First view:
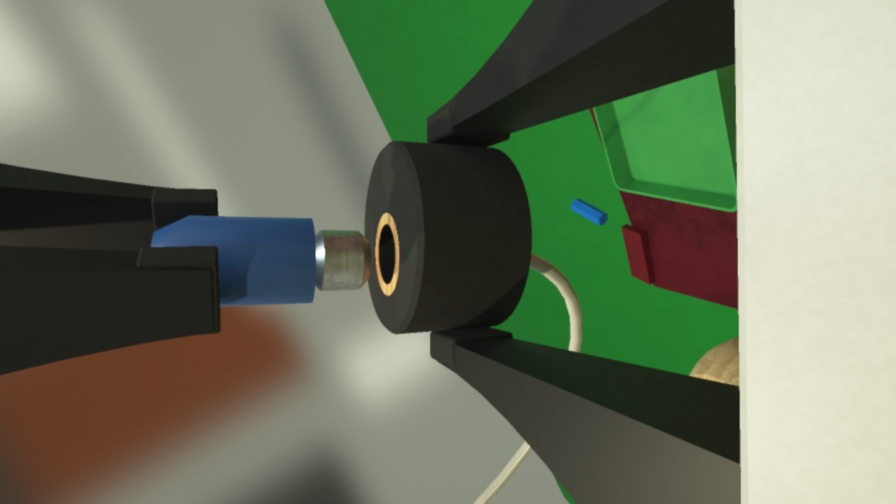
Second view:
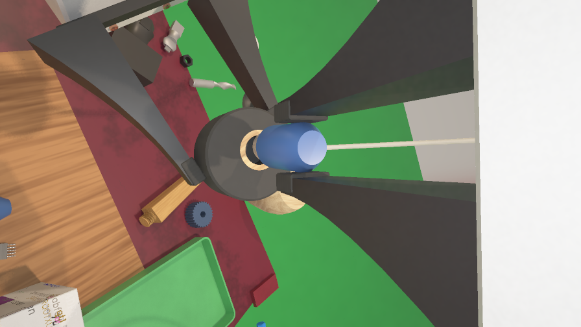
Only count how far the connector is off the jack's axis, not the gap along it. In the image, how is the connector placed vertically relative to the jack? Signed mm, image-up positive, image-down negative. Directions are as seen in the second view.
+1.7 mm
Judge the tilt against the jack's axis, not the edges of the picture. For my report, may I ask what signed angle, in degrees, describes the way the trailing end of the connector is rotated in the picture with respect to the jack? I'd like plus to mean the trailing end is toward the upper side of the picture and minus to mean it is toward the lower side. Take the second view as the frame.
-2°
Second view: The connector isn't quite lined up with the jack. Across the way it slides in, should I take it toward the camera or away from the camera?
toward
